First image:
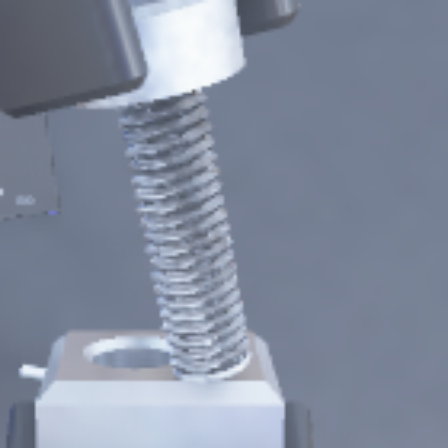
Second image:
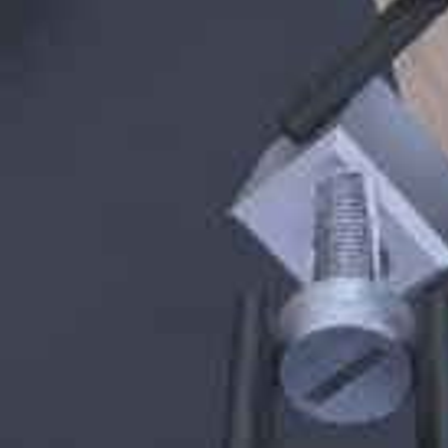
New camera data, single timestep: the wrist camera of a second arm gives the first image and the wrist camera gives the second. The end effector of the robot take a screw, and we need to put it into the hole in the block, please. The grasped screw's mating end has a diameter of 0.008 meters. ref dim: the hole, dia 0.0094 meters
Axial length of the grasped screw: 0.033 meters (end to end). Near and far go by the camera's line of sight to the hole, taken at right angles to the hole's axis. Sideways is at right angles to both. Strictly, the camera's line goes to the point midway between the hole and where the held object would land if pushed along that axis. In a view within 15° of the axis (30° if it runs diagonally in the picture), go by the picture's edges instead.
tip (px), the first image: (212, 364)
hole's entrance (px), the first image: (136, 352)
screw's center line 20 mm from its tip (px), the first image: (171, 159)
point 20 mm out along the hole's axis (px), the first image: (134, 150)
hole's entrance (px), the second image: (348, 261)
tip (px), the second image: (347, 193)
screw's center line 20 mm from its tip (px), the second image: (346, 294)
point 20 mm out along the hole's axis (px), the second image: (310, 351)
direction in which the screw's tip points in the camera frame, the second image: [0.02, -0.70, 0.71]
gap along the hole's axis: 0.9 mm
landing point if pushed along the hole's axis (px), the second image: (349, 189)
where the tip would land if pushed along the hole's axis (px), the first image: (211, 373)
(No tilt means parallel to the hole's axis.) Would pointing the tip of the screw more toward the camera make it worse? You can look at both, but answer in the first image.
No
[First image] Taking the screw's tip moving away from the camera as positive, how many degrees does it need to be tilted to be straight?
-6.4°
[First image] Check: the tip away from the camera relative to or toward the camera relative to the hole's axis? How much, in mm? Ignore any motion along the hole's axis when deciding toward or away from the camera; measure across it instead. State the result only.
7.1 mm toward
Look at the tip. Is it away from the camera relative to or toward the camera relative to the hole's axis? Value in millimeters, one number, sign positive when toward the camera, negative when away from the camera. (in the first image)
7.1
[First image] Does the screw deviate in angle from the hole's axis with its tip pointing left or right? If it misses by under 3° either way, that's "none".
right
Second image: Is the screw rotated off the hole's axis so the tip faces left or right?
left
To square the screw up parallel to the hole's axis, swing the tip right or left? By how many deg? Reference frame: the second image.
13.2° right
